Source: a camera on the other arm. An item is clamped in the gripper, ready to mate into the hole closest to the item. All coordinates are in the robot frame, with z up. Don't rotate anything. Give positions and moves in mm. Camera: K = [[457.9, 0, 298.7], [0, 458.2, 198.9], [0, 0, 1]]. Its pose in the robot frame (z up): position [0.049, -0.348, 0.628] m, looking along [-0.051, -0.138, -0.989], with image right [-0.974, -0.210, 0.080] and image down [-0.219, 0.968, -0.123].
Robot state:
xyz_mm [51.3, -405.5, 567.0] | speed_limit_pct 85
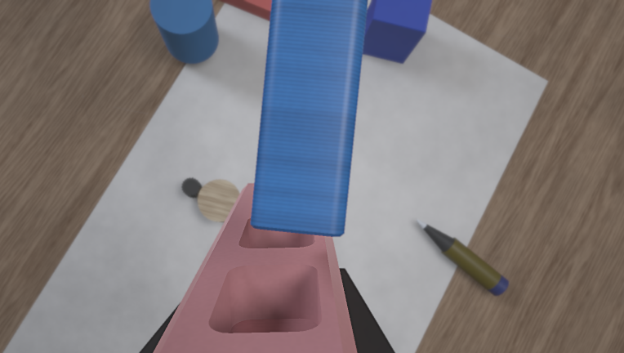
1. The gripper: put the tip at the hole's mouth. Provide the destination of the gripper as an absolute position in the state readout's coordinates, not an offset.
[53.5, -395.0, 565.6]
